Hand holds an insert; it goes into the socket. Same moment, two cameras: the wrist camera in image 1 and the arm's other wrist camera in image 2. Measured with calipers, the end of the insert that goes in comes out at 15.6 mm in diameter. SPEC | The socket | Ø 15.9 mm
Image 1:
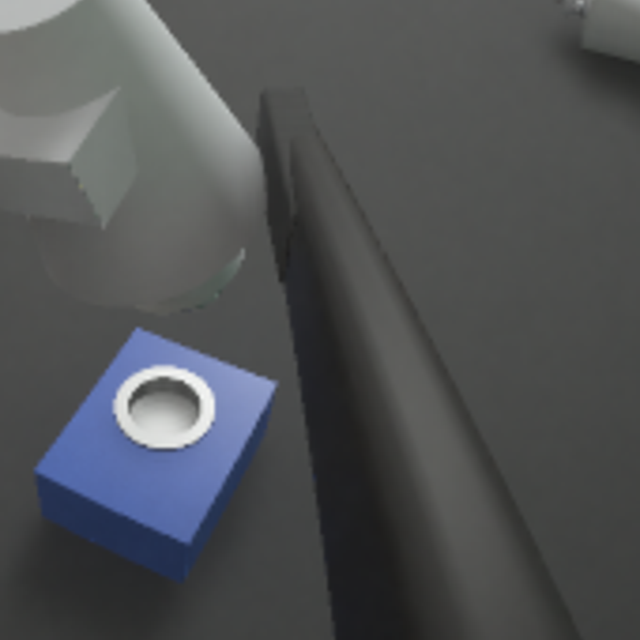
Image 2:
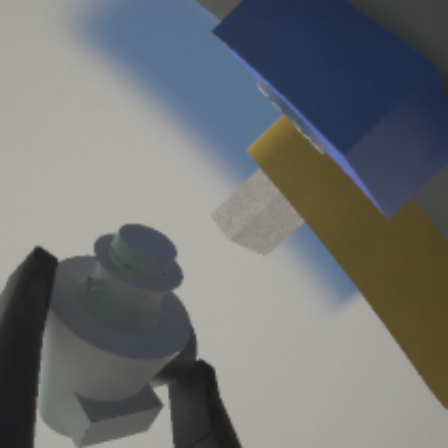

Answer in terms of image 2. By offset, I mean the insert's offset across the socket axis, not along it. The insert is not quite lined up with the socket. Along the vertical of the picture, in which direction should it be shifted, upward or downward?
Downward
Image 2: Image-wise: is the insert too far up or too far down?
Too far up
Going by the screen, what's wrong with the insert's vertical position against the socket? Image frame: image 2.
It's high
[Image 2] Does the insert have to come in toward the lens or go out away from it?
out
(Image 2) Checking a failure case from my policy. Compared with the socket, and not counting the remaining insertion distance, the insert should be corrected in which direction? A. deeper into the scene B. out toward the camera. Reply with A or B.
A
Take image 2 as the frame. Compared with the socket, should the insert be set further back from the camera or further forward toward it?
Further back
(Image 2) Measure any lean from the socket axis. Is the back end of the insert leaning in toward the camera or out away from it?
away
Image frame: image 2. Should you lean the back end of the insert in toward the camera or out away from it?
toward
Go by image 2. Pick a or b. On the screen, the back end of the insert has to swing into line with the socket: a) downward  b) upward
b
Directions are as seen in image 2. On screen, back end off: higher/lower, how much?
Lower, 19°
